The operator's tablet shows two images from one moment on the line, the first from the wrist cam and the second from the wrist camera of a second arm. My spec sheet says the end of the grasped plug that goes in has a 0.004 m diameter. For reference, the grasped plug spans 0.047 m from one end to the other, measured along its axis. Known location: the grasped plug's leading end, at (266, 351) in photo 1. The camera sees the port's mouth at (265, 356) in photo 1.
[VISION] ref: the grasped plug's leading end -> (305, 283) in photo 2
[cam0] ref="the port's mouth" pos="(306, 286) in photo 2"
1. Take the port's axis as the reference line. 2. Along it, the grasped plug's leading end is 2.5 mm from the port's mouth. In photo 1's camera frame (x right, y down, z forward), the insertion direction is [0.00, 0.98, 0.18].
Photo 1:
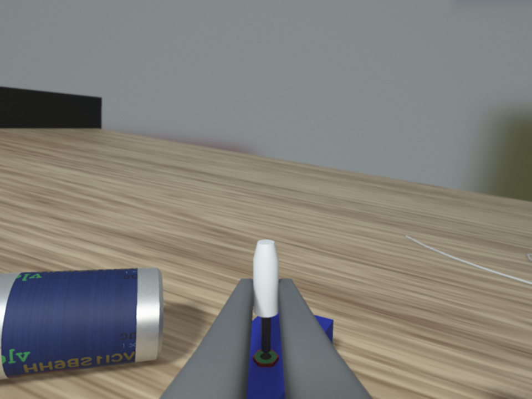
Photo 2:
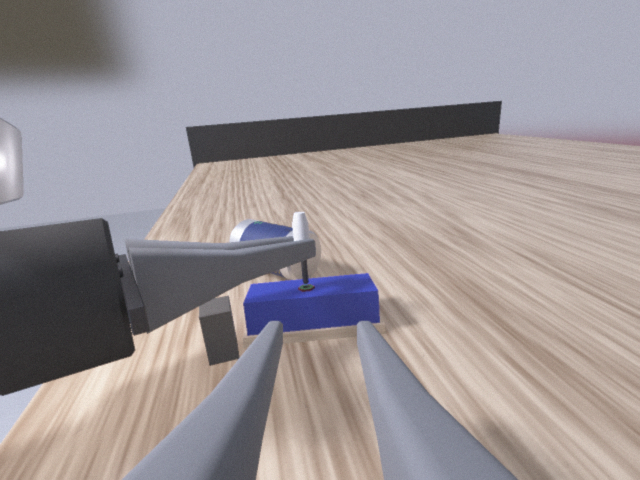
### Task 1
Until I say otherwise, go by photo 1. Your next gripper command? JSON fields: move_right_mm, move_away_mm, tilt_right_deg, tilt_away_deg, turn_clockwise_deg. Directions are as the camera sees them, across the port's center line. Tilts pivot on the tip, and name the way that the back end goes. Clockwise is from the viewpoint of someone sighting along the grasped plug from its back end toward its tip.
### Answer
{"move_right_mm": -0.1, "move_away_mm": 0.1, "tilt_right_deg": 0, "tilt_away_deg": 0, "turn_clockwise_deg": 0}
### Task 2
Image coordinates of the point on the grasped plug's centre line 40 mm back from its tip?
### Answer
(266, 259)
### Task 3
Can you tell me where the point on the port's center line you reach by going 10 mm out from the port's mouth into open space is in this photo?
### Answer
(265, 334)
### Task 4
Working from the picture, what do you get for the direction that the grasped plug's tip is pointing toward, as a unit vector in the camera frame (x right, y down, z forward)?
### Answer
[0.00, 0.98, 0.18]
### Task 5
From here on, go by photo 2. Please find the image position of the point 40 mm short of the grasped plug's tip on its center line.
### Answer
(300, 223)
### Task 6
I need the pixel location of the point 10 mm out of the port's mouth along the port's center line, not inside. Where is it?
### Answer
(305, 272)
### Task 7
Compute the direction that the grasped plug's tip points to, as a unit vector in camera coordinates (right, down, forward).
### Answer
[0.08, 0.97, 0.22]
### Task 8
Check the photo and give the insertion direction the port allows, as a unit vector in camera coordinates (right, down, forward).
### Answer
[0.08, 0.97, 0.22]
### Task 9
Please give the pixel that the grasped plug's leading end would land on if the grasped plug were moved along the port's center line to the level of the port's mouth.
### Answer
(306, 286)
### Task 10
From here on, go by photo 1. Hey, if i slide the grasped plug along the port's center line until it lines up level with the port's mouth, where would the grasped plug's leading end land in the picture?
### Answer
(266, 356)
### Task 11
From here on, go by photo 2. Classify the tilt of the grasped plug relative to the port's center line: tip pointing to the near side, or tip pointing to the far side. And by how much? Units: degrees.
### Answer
0°
